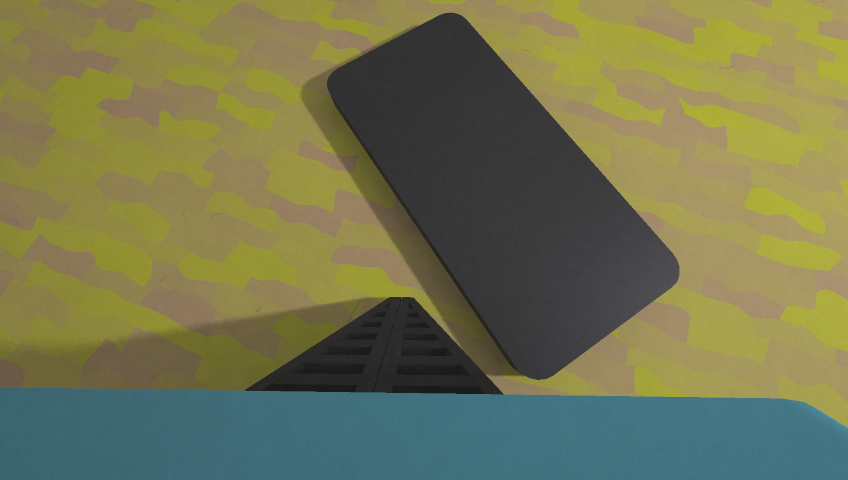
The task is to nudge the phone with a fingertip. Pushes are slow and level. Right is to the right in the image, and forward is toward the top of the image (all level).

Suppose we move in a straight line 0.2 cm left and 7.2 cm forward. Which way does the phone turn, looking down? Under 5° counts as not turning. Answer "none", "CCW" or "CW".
CW
